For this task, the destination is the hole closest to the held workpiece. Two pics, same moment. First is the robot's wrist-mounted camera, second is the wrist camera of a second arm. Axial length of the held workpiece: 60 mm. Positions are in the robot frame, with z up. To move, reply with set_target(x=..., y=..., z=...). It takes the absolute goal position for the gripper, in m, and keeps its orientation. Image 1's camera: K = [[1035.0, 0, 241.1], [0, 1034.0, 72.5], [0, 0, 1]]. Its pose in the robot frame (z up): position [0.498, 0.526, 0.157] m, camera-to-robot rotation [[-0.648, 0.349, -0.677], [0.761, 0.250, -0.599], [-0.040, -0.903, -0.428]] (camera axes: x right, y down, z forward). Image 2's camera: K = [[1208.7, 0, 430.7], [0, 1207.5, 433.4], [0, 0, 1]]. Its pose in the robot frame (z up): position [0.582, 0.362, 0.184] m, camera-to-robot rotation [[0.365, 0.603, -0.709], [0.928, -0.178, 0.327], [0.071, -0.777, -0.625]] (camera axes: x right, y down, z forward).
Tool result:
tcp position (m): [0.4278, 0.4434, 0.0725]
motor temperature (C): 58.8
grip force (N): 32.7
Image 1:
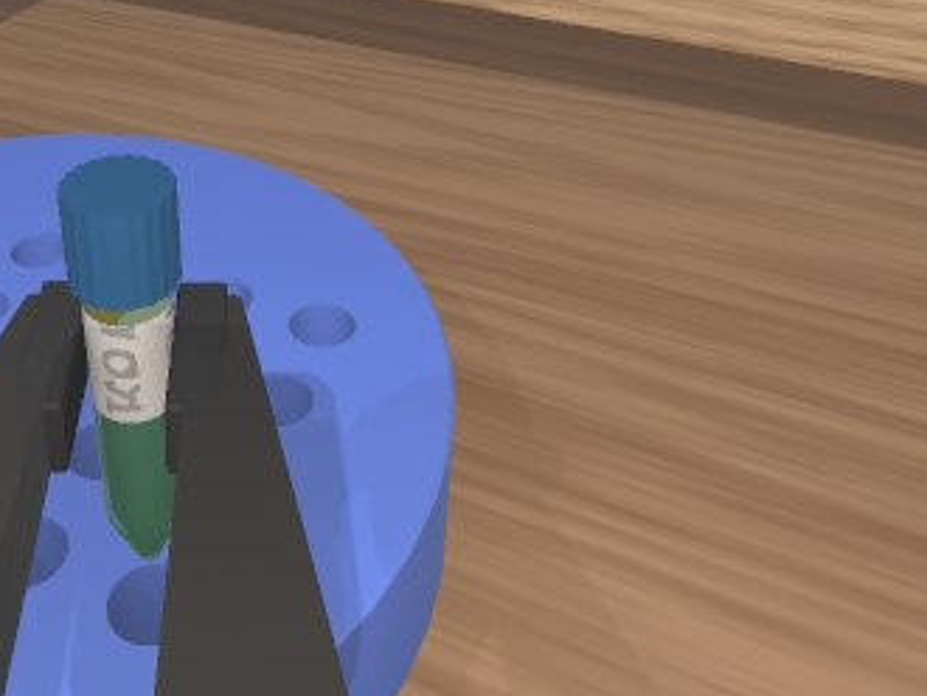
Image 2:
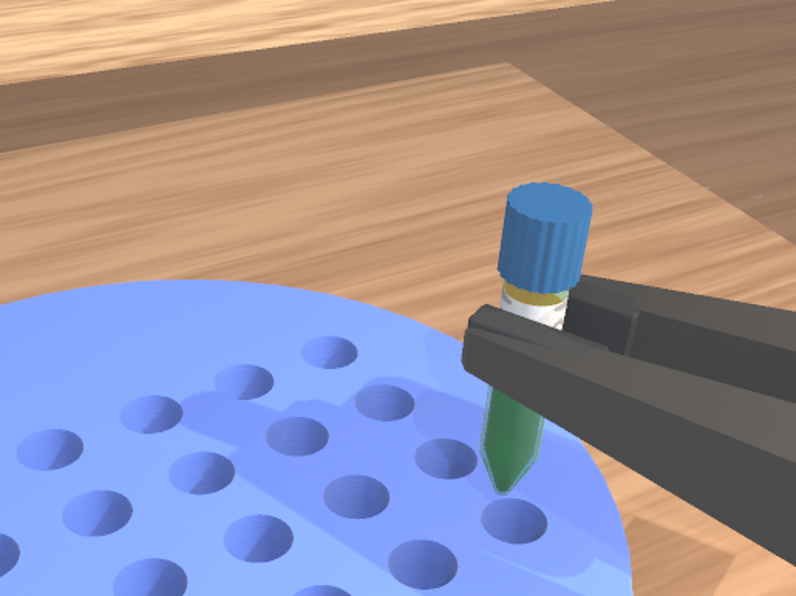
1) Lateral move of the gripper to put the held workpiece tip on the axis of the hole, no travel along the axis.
set_target(x=0.4302, y=0.4456, z=0.0725)
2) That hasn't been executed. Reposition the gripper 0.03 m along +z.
set_target(x=0.4278, y=0.4434, z=0.1025)
